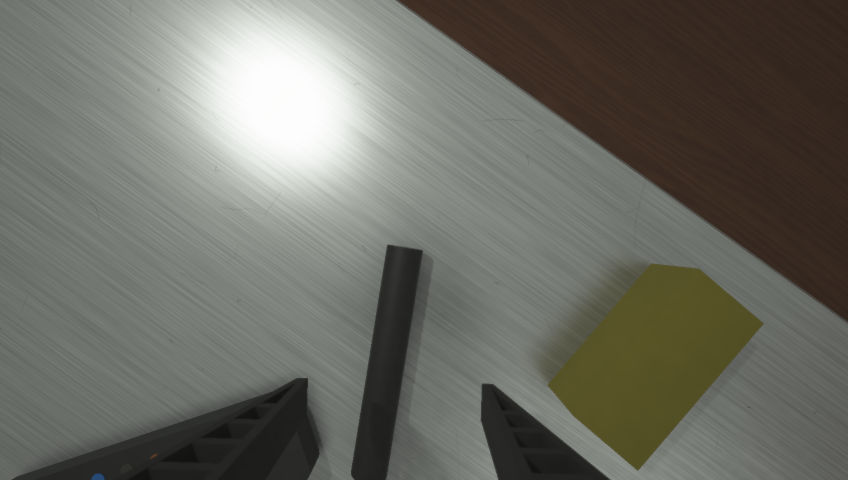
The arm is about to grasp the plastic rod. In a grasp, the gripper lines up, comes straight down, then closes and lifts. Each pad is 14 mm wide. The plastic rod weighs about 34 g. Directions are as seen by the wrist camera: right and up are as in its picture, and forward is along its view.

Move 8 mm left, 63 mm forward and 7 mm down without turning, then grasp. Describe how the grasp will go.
It's held firmly, and lifts cleanly.

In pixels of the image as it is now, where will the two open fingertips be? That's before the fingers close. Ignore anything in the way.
[325, 364] and [449, 368]
